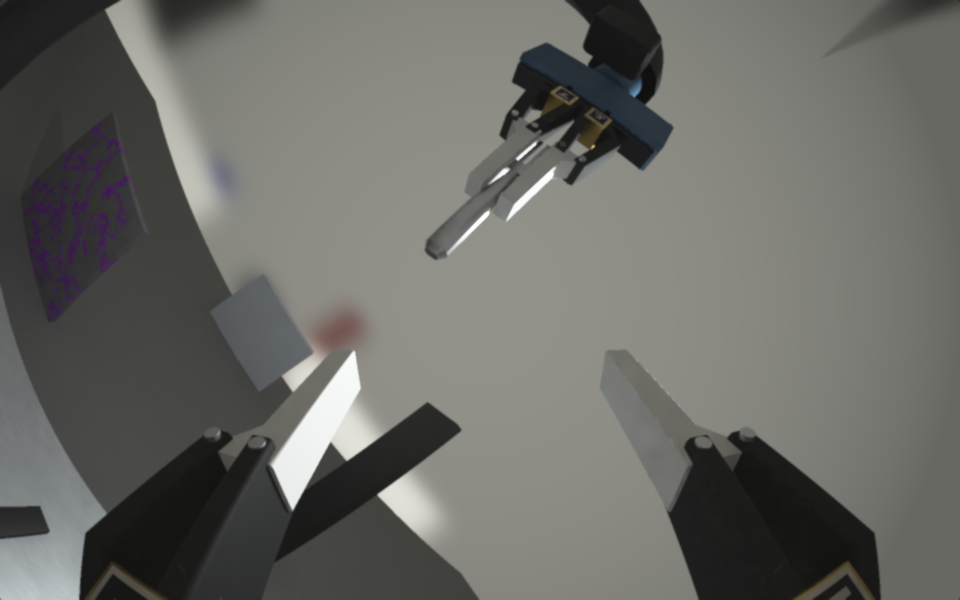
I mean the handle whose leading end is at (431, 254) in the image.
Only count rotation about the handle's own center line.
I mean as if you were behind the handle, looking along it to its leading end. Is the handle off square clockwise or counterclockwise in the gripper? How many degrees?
clockwise, 6.5 deg
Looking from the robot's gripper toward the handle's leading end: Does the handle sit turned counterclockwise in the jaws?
no
